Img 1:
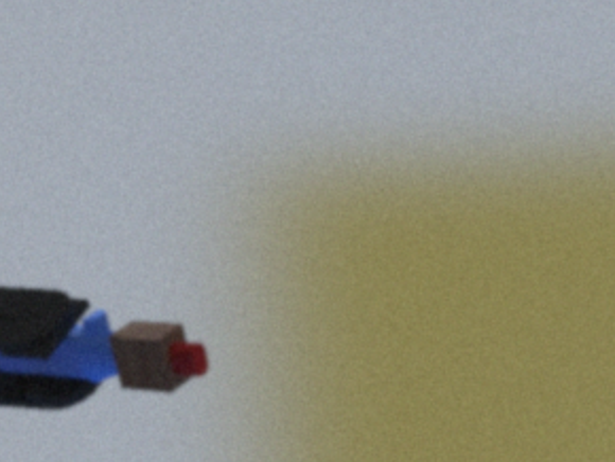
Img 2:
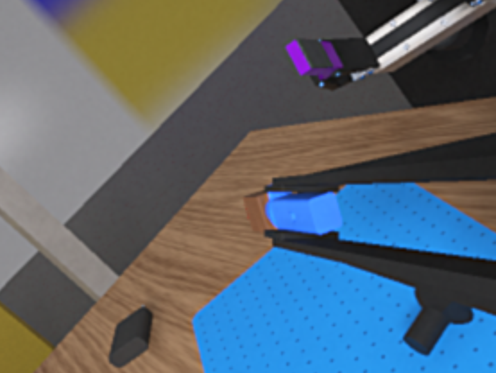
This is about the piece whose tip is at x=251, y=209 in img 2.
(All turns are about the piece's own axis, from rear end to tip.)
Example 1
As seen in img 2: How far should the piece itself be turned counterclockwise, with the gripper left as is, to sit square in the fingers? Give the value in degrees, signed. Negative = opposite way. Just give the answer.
-18
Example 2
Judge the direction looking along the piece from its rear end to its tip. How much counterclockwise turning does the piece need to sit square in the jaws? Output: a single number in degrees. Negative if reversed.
-18
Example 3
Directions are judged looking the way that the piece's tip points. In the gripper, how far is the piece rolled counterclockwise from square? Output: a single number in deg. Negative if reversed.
18
